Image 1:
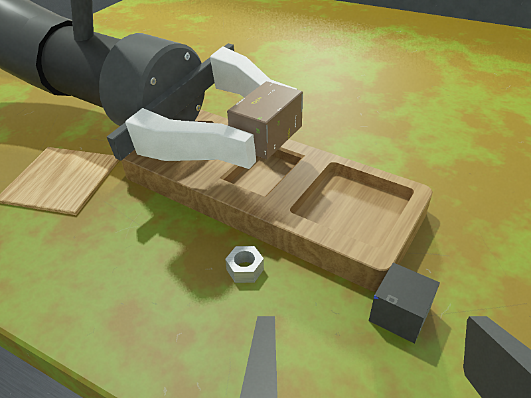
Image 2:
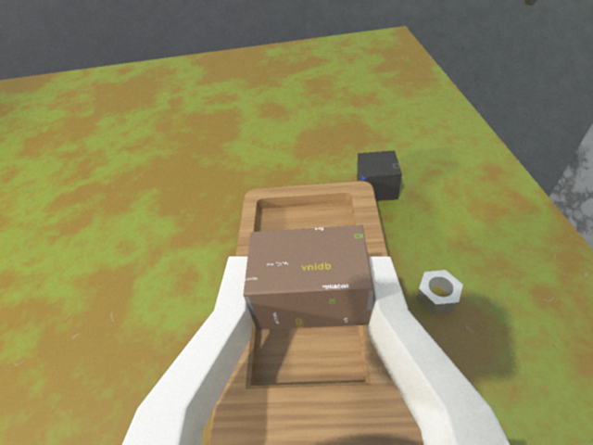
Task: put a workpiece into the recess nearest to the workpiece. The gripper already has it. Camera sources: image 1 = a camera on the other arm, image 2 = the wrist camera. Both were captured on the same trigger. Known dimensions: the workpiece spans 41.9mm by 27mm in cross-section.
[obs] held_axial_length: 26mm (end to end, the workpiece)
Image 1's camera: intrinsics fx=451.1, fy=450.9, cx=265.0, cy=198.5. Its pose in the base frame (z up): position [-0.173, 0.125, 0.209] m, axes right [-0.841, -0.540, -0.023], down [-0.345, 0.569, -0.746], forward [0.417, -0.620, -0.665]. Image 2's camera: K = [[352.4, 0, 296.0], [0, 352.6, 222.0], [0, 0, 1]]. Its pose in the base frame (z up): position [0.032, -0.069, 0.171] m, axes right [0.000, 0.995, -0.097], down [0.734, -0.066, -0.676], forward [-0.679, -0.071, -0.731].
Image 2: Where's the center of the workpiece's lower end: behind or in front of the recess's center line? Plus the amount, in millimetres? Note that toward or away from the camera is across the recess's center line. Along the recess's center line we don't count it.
Behind, 6 mm

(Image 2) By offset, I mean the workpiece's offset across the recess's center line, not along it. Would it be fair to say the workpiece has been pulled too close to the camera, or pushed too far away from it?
pushed

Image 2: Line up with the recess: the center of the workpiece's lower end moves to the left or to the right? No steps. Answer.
Left

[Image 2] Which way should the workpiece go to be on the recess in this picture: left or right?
left

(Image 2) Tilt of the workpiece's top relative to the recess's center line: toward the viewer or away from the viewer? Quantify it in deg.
0°

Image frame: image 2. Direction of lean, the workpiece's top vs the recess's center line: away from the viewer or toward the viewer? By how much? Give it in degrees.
0°
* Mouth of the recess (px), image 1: [263, 166]
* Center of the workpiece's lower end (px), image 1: [267, 136]
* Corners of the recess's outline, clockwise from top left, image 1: [222, 177], [262, 142], [301, 156], [264, 194]
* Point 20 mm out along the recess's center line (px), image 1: [262, 142]
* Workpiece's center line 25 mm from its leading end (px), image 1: [266, 101]
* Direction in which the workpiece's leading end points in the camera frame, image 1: [0.02, 0.75, 0.67]
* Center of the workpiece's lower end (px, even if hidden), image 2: [311, 296]
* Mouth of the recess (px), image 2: [306, 343]
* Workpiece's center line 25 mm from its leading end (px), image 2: [306, 258]
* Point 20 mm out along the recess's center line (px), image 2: [302, 322]
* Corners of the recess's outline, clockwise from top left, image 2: [255, 312], [356, 307], [366, 380], [249, 384]
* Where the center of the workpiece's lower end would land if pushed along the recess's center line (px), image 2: [315, 329]
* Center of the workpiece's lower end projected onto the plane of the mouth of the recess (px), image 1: [267, 172]
